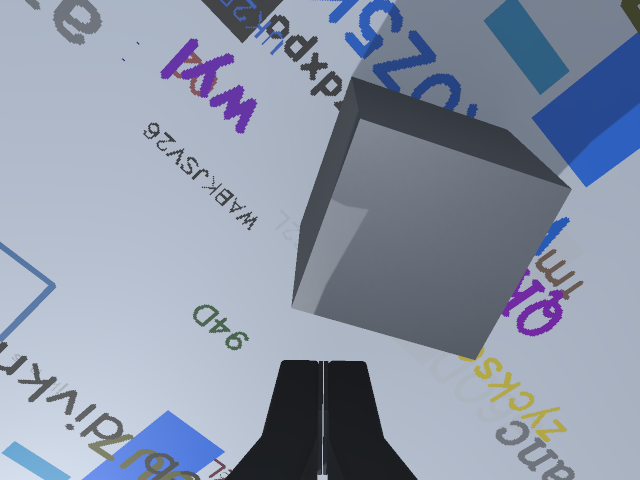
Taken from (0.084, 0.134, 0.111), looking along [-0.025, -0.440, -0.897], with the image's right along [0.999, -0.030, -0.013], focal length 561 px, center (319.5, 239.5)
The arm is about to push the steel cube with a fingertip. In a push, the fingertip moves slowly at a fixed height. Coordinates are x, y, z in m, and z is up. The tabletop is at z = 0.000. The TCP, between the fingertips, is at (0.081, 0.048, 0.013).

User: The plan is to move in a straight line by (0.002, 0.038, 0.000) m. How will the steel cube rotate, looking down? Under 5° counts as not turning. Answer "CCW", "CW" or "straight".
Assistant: CW

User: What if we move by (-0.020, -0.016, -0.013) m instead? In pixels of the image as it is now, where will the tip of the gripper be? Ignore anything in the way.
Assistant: (249, 408)

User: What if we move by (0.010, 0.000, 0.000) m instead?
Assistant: (368, 390)
